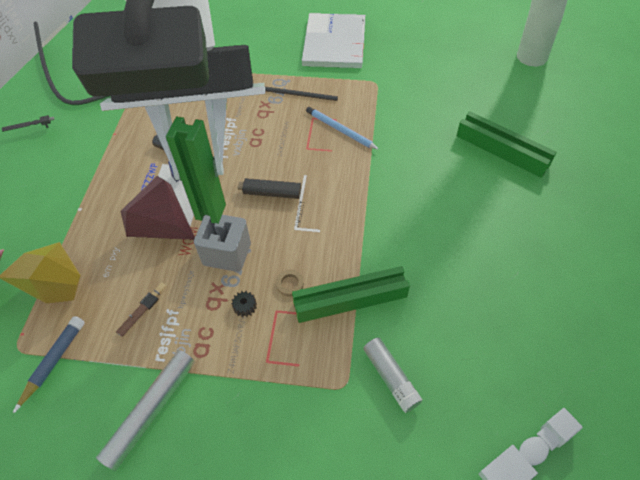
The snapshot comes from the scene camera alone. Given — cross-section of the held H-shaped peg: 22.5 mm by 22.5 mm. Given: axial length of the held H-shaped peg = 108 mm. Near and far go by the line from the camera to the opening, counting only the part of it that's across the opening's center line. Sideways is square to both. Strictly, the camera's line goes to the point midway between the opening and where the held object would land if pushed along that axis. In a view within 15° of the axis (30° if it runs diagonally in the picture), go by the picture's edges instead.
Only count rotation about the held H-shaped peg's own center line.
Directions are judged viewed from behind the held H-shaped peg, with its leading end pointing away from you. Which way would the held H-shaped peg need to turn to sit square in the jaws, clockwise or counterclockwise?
counterclockwise

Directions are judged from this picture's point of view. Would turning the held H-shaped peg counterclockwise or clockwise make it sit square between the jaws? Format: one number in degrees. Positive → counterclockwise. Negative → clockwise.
+20

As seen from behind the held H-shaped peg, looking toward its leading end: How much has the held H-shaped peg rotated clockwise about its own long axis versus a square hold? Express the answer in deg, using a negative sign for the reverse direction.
+20
